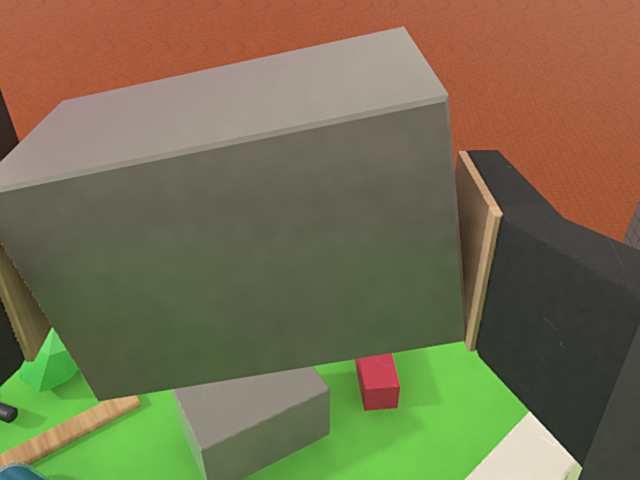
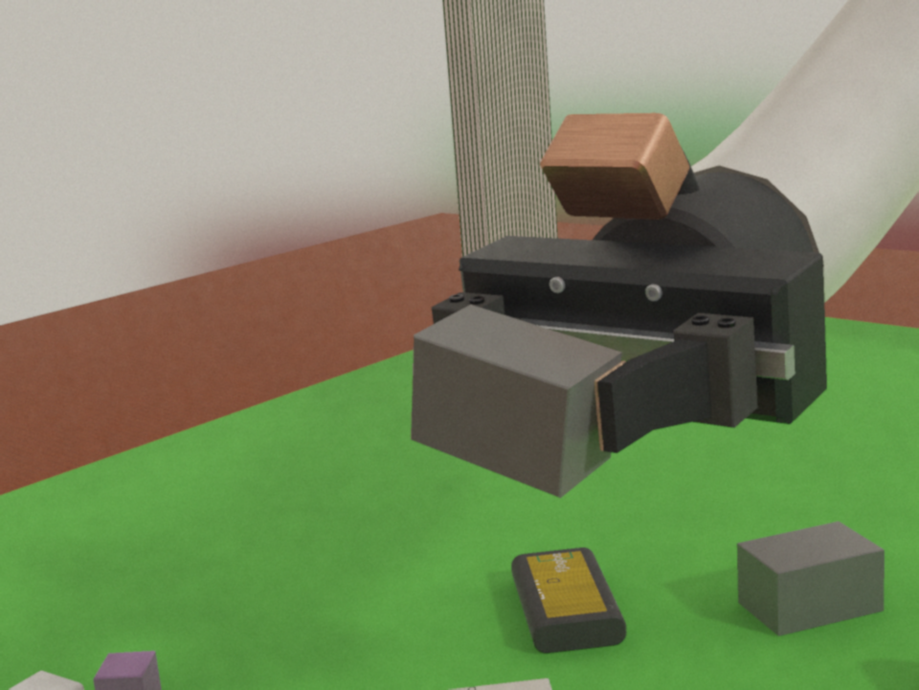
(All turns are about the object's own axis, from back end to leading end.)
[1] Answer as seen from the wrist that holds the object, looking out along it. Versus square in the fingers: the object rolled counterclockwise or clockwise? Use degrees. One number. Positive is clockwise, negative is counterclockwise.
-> -11
